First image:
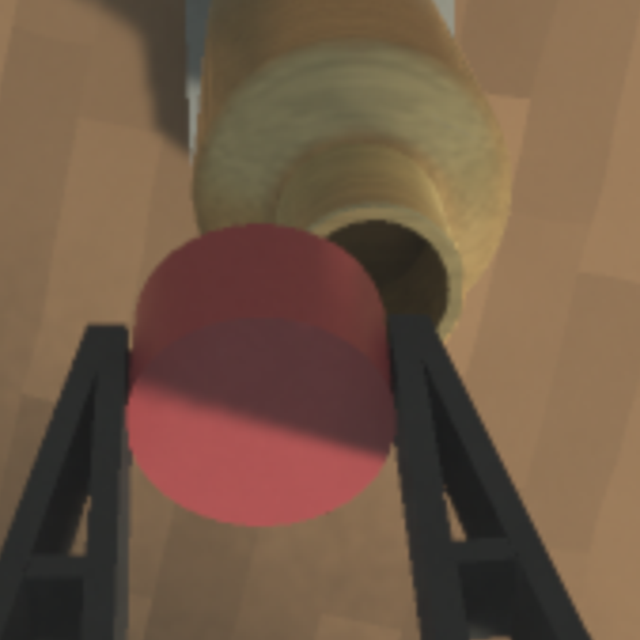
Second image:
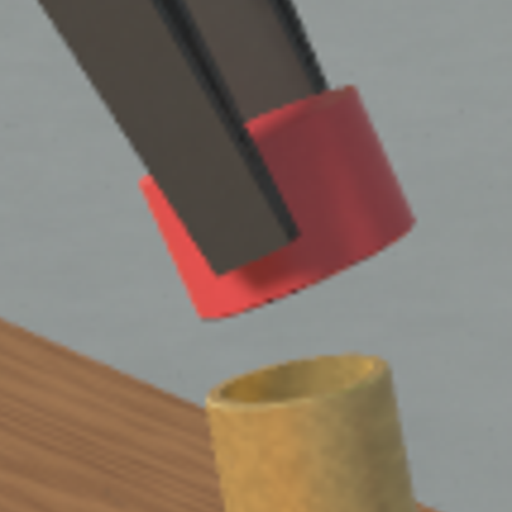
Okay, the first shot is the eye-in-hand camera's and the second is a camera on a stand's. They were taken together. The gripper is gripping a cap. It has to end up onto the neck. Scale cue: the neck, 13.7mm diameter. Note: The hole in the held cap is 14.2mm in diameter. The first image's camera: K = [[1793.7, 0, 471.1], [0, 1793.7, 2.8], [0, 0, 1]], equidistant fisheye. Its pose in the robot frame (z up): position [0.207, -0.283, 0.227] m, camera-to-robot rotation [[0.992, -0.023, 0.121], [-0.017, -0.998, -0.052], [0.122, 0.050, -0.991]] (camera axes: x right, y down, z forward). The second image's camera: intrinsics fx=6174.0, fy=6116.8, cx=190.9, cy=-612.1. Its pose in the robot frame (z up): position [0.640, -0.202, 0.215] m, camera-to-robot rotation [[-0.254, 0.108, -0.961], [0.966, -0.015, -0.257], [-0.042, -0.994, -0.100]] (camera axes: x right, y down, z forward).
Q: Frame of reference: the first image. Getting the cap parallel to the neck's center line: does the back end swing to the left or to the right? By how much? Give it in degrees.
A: right, 2°
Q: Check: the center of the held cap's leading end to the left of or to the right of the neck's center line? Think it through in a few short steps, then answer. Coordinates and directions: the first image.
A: Leading end at [259, 326], neck at [373, 292]
Gap along the axis ≈ 6.0 mm
Pushed straight on, it lands at [258, 296]
Its miss has a component of 114.7 px to the left
Scale that way ≈ 13.62 px/mm
Offset = 114.7 / 13.62 = 8.4 mm
So: left
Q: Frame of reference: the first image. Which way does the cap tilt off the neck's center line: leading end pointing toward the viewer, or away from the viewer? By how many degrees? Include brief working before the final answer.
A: If it were straight, the cap would be seen about 21° from end-on
It's seen about 36° from end-on
Its back end leans 36 - 21 = 15° away from the viewer, so its leading end points toward the viewer
So: toward, 15°
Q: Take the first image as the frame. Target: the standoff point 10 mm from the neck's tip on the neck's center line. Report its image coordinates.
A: [384, 343]
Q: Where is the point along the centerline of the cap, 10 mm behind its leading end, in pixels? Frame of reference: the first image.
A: [260, 415]
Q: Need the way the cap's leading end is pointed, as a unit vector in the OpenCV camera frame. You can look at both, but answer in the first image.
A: [-0.11, -0.43, 0.90]
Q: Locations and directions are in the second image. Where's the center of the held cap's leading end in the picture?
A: [309, 271]
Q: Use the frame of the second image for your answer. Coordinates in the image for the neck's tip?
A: [297, 379]
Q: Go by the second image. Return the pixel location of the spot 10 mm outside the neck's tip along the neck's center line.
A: [272, 246]
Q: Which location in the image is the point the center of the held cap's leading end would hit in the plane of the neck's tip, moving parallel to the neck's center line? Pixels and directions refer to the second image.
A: [323, 349]
